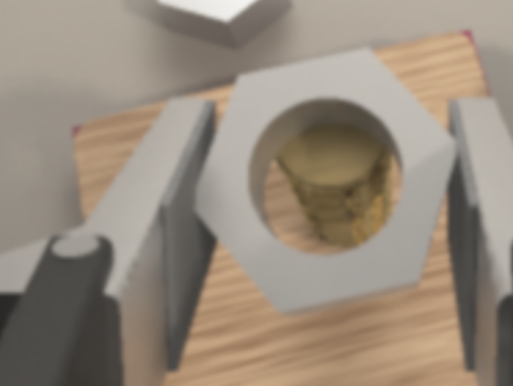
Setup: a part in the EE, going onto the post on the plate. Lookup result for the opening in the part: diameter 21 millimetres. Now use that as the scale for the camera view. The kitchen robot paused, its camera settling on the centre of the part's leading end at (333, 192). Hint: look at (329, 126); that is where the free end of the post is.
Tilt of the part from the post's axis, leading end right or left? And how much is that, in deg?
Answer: right, 1.0°

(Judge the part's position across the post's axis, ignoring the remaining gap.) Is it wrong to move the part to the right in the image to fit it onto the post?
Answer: Yes

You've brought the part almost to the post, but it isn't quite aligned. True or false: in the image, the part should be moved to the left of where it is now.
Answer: True

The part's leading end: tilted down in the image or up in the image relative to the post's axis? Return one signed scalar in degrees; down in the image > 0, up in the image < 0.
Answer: -1.3

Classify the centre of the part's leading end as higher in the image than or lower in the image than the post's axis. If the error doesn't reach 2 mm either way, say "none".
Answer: lower

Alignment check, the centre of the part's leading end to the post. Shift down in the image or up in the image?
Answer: up
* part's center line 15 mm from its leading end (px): (326, 176)
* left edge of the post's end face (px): (271, 126)
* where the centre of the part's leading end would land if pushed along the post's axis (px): (334, 194)
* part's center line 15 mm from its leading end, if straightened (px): (328, 173)
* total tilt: 1.6°
